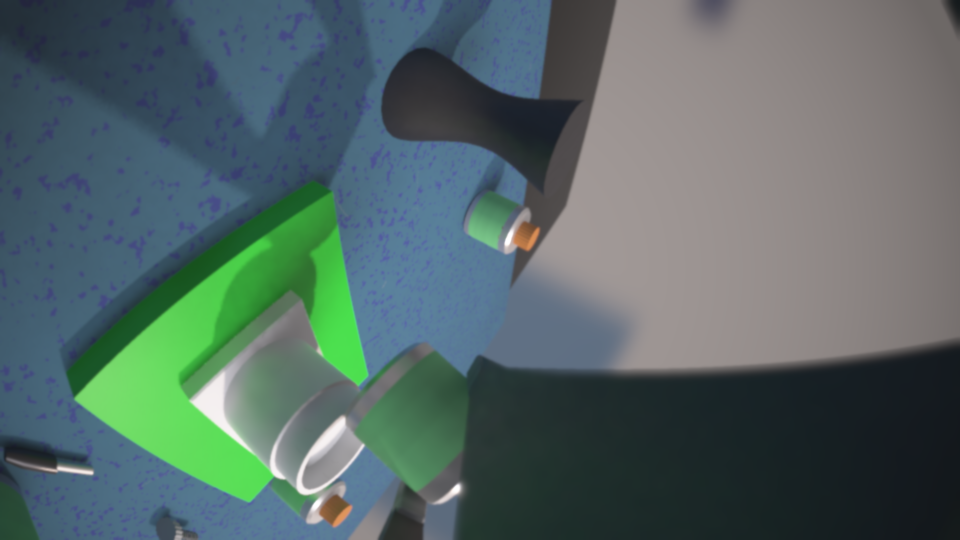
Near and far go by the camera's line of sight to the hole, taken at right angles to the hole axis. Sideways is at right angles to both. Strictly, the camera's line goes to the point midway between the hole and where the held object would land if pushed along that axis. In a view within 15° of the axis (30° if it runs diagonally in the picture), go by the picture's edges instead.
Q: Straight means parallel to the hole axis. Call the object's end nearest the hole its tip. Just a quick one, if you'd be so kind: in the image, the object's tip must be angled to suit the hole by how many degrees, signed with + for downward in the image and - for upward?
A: +7°
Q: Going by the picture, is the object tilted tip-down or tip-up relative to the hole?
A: tip-up
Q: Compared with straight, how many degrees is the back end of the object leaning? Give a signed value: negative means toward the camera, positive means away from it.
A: +11°
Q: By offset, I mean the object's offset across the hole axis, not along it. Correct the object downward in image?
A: Yes
